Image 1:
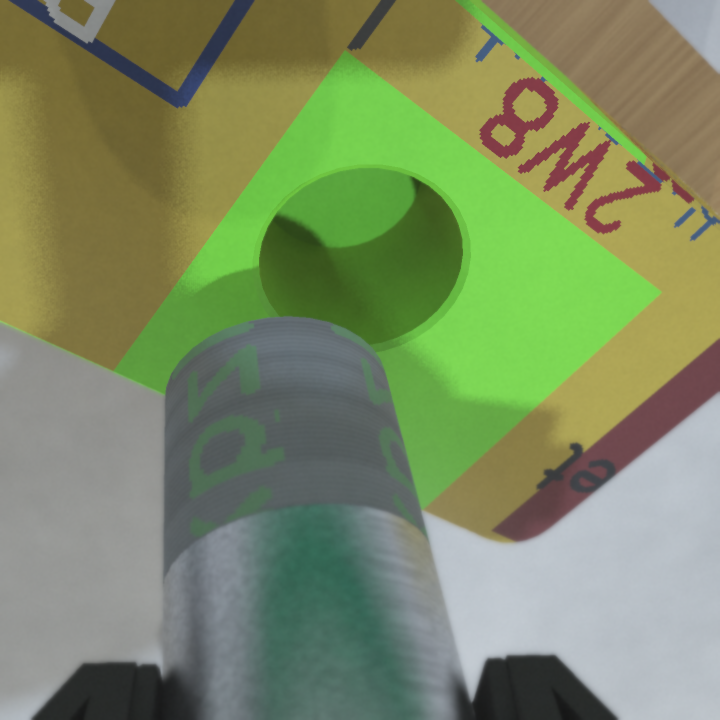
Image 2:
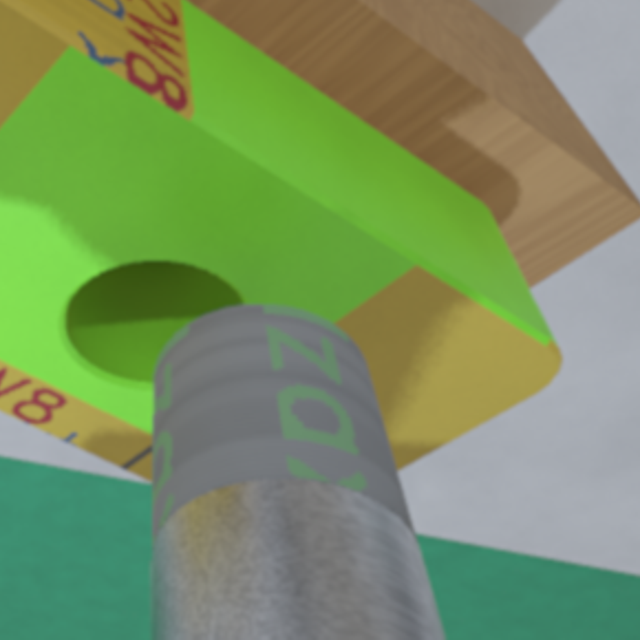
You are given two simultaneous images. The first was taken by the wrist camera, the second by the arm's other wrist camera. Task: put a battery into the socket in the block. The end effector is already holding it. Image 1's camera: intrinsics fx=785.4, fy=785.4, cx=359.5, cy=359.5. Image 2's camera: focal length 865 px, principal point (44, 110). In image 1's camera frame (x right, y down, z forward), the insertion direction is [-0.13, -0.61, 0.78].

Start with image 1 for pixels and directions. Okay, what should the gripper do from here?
Tilt the battery's tail end 7° to the near side, pivoting on its tip. Move the battery 12.8 mm right and 6.6 mm to the near side. Then slide it straight in.
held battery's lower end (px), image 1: (278, 396)
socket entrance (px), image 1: (363, 267)
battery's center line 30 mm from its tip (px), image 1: (308, 637)
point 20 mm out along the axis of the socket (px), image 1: (387, 363)
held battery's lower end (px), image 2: (258, 383)
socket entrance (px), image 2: (155, 329)
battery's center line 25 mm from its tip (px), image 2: (284, 573)
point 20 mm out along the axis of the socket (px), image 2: (161, 455)
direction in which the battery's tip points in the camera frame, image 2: [0.12, -0.47, 0.87]
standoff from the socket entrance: 14.8 mm
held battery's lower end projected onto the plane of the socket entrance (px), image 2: (245, 293)
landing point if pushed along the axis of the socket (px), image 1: (272, 324)
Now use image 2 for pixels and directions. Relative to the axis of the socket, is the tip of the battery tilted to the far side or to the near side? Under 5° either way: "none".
far side
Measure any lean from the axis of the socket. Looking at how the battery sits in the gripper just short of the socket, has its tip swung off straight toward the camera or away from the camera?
Its tip has swung 7° away from the camera.
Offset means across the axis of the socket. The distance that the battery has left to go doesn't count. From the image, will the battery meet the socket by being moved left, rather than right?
Yes
